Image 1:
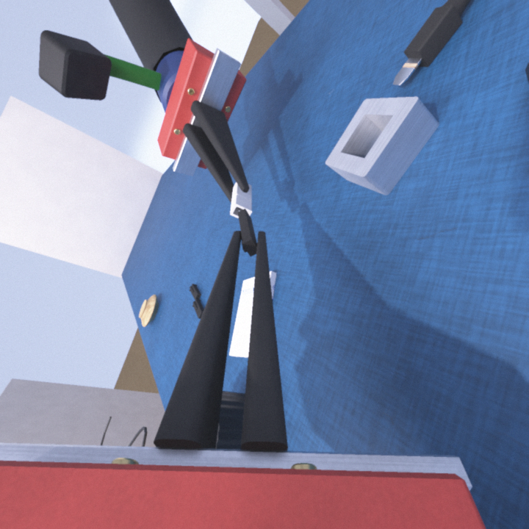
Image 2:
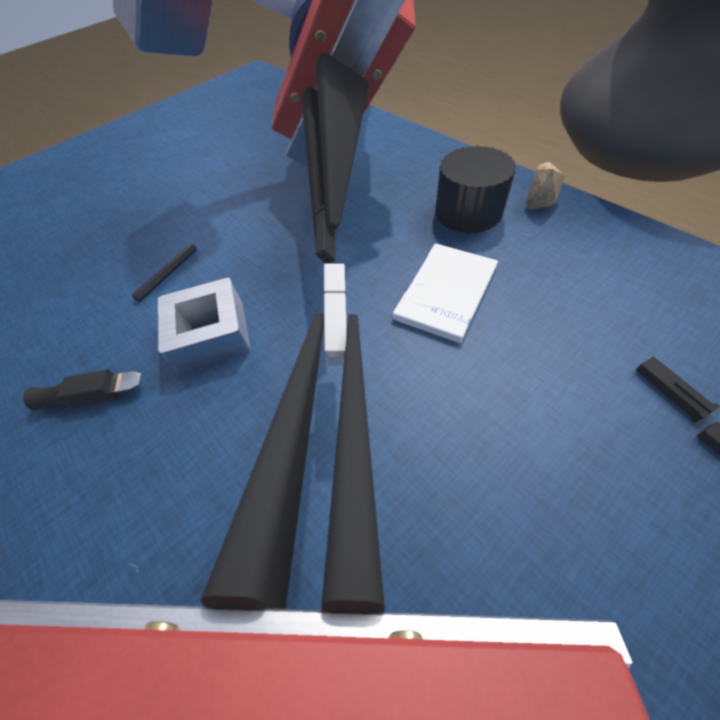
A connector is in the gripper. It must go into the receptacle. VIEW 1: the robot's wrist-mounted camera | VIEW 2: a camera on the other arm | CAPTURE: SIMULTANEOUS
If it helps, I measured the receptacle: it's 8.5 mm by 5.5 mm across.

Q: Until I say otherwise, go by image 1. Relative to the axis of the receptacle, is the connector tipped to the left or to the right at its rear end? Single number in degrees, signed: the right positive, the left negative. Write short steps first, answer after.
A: Tip at (244, 215)
20 mm back along its center line: (248, 236)
If it were straight, that would be at (243, 234)
The difference has a component of 5.1 px to the right
At about 1.97 px/mm, that's 5.1 / 1.97 = 2.6 mm
Its rear end leans asin(2.6 / 20) = 7° that way, so its tip points to the left
Answer: 7
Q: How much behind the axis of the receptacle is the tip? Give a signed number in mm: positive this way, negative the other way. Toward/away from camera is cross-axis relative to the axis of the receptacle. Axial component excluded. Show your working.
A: Image 1: tip at (244, 215), receptacle at (241, 212)
Image 2: tip at (325, 257), receptacle at (334, 272)
Let g be the gap along the axis, d the offset away from image 1's camera, and s the offset to the right in image 1
s ≈ 2.1 mm
In image 1 it looks 1.2 mm out along the axis: 0.47 g + 0.88 d - 0.01 s = 1.2
In image 2 it looks 6.1 mm out along the axis: 0.78 g - 0.24 d - 0.57 s = 6.1
Solving: g = 8.4 mm, d = -3.1 mm
Answer: -3.1
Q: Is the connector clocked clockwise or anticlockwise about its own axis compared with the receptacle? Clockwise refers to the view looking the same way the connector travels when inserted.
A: Clockwise
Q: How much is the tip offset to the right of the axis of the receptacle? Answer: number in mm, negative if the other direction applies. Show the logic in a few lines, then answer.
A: Tip at (244, 215), receptacle at (241, 212)
Gap along the axis ≈ 8.3 mm
Pushed straight in, it lands at (244, 208)
Its miss has a component of 3.5 px to the right
Scale that way ≈ 1.7 px/mm
Offset = 3.5 / 1.7 = 2.1 mm
Answer: 2.1
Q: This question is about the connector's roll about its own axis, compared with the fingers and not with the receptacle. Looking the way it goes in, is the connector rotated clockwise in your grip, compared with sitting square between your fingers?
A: No
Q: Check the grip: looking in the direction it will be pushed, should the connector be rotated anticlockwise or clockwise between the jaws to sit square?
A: It should be rotated clockwise between the jaws.
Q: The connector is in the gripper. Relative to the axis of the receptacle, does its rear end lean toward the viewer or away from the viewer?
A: Away
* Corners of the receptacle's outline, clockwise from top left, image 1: (236, 206), (249, 212), (245, 219), (232, 213)
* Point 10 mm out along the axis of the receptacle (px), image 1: (240, 221)
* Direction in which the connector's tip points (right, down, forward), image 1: [-0.16, -0.68, 0.71]
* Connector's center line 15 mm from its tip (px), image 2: (325, 234)
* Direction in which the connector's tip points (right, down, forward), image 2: [0.03, 0.84, -0.55]
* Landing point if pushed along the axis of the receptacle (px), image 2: (325, 273)
